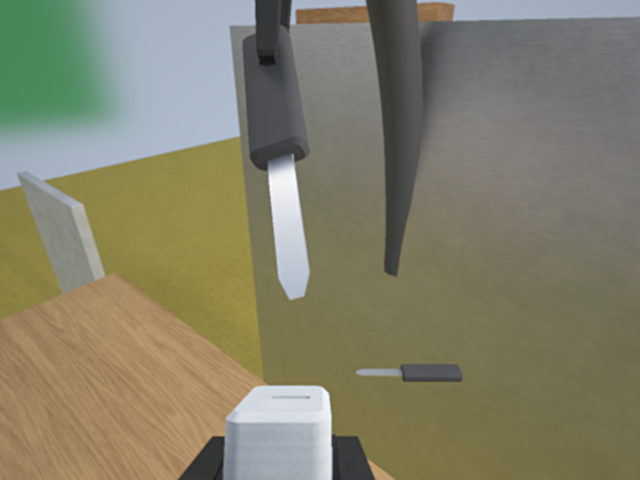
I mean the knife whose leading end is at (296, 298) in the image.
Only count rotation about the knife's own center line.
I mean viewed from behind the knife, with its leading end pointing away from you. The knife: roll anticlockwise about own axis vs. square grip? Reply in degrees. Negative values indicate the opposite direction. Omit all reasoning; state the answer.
-15
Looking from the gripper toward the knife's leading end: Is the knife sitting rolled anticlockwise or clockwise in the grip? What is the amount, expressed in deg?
Clockwise, 15°
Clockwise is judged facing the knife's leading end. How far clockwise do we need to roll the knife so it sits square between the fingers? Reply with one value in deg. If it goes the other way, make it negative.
15
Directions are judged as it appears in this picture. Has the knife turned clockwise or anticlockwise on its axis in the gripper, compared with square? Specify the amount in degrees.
Anticlockwise, 15°
